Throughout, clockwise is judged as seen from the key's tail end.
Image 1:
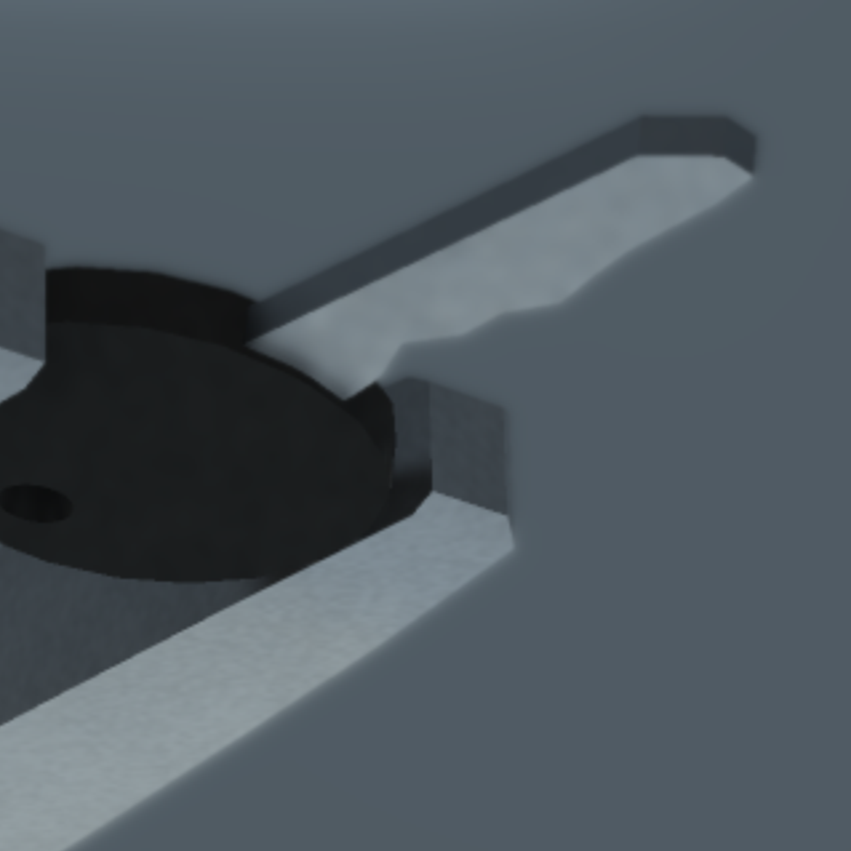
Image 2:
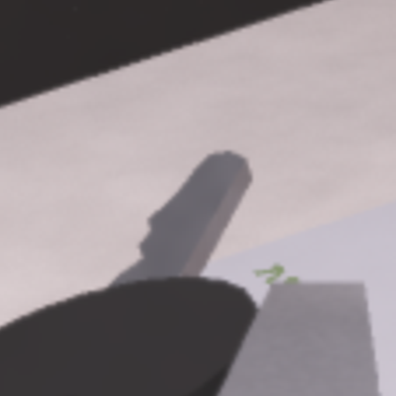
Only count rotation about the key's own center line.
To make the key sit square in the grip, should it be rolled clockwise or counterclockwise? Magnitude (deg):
clockwise, 10 deg
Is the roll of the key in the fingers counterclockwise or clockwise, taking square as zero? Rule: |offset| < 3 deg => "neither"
counterclockwise
